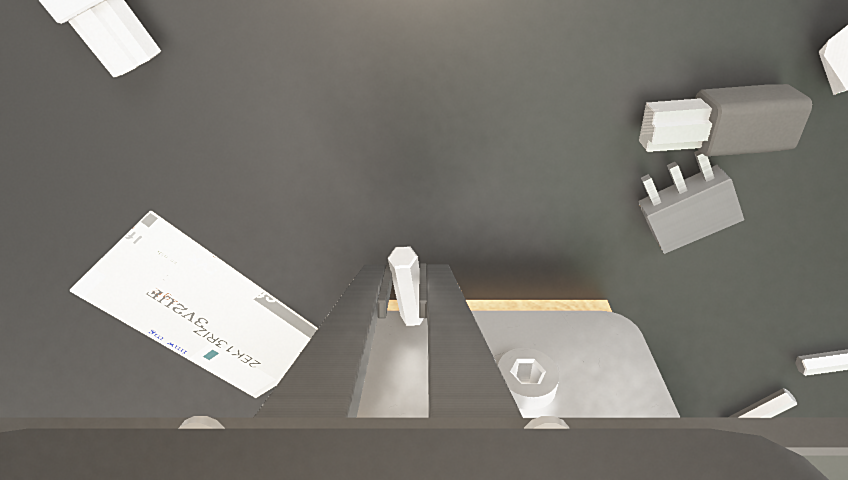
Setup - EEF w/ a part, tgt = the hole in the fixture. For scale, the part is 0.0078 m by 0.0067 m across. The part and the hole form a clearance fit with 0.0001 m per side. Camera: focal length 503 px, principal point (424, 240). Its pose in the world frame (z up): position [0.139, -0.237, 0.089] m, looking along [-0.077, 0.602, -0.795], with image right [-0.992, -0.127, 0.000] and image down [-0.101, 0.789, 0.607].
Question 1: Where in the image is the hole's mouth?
(528, 371)
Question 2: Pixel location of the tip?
(413, 316)
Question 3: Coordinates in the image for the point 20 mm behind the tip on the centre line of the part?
(406, 280)
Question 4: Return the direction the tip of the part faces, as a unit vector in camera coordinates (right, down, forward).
[0.07, 0.61, 0.79]
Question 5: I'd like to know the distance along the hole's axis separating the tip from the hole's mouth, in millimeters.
1.0
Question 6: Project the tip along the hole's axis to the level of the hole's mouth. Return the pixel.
(413, 318)
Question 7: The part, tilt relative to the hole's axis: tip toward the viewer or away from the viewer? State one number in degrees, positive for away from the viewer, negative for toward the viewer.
16
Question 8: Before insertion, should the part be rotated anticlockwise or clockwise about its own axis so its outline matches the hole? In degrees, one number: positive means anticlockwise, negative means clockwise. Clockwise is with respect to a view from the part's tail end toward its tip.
0
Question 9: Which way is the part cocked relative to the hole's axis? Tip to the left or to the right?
Right
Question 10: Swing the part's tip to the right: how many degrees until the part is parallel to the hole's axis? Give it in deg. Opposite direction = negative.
-2
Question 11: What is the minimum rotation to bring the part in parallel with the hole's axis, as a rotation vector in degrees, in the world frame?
[15, 2, -4]
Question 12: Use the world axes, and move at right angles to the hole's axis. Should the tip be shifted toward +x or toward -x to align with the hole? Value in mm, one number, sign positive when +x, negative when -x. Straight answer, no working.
-31.8
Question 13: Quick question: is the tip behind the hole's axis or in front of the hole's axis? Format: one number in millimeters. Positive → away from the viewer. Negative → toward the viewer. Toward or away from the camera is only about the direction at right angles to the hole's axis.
15.7
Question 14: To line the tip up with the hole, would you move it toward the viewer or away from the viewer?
Toward
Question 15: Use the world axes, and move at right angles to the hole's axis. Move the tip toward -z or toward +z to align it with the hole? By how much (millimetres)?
20.0 mm +z
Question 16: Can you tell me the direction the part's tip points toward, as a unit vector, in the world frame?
[-0.19, 0.95, -0.26]
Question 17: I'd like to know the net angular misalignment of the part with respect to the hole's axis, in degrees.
16
